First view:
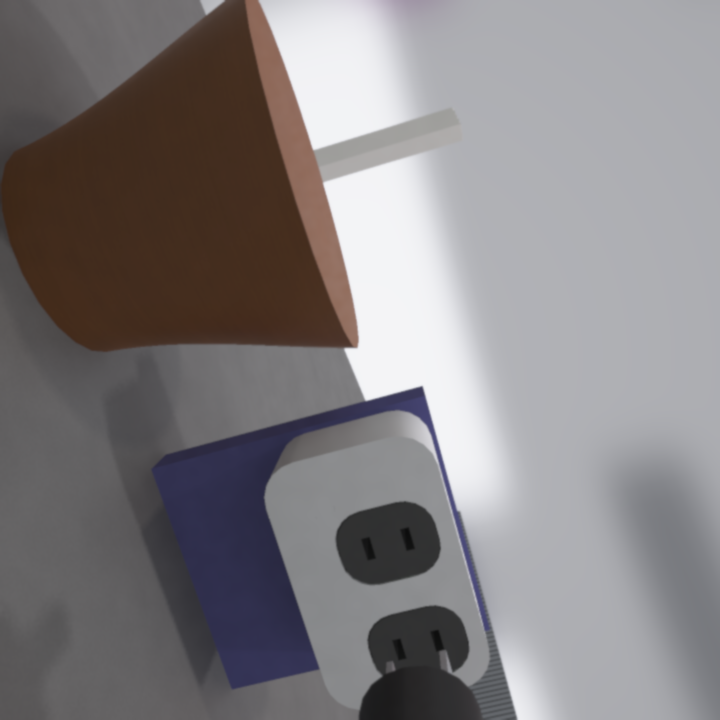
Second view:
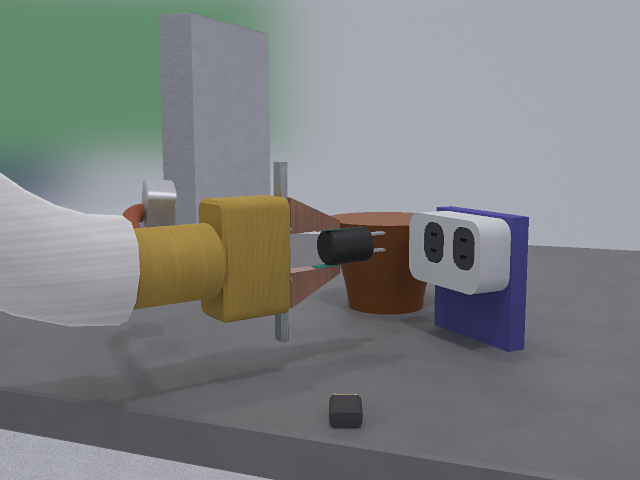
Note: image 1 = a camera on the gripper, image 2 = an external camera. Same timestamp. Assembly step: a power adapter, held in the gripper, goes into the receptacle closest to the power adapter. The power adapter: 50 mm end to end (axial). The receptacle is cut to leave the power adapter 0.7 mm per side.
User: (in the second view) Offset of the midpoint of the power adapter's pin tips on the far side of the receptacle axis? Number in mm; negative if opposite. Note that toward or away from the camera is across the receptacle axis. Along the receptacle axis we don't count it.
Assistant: -6.8

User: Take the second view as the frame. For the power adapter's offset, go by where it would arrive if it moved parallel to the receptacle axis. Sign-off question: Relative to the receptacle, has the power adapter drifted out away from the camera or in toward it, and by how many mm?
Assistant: In toward the camera, 6.8 mm

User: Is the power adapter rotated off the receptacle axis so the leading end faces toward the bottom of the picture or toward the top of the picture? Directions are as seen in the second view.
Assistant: Up

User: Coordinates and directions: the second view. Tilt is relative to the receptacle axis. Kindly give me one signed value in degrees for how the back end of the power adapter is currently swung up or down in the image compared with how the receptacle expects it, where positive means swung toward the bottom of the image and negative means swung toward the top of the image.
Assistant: +2°

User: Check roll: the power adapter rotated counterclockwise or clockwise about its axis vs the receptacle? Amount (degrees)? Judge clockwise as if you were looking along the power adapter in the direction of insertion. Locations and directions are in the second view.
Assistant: 0°

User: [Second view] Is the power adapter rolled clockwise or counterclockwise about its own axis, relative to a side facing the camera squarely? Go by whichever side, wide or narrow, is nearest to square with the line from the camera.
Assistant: Clockwise

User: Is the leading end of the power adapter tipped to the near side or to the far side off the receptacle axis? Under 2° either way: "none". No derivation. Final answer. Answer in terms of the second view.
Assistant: none
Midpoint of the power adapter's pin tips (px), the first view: [419, 666]
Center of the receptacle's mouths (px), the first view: [387, 544]
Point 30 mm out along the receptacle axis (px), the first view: [388, 598]
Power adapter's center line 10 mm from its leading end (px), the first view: [420, 698]
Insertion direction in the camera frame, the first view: [0.04, -0.19, 0.98]
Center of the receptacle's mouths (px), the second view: [433, 242]
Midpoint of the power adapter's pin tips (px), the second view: [383, 240]
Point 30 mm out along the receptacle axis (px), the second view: [402, 245]
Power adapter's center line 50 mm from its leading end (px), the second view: [324, 247]
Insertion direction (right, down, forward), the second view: [0.88, -0.07, 0.47]
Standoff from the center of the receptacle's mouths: 51.0 mm
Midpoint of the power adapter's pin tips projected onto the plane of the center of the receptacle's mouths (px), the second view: [438, 236]
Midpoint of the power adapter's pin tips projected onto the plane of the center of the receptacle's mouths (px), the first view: [410, 556]
